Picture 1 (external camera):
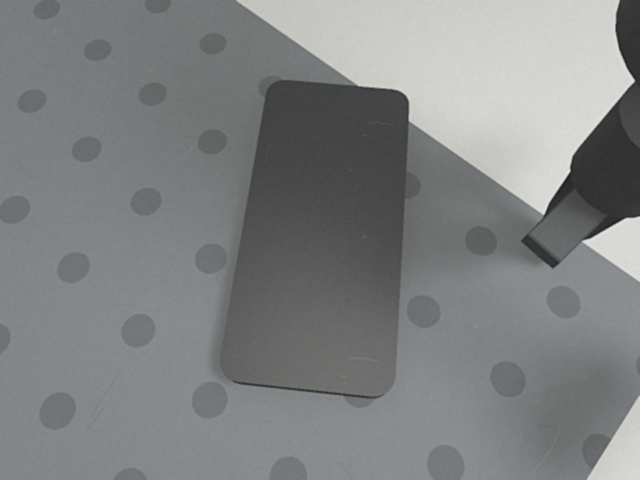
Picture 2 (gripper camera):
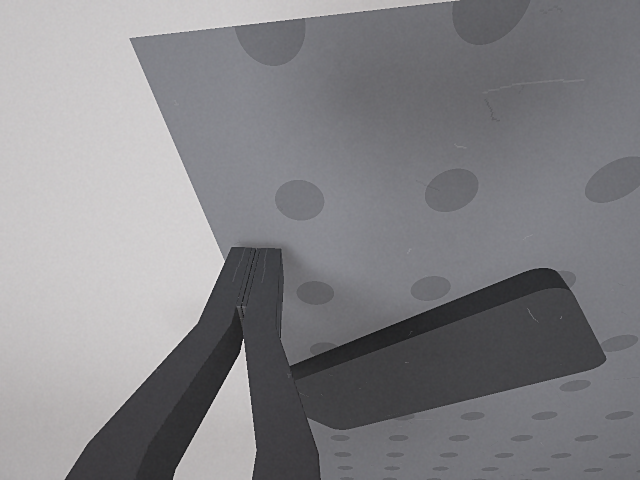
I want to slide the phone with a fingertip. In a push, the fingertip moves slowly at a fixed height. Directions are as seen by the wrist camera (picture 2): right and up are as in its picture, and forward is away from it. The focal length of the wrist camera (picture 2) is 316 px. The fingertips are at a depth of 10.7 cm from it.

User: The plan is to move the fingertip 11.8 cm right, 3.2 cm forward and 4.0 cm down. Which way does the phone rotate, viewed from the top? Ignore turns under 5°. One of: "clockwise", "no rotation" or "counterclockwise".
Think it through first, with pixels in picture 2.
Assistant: The push goes from (258, 263) to (539, 350).
In picture 2, it goes mostly right.
The center of mass is at (412, 372).
The push's line passes above the center of mass.
Pushing right, above the center of mass, turns it clockwise.
Answer: clockwise
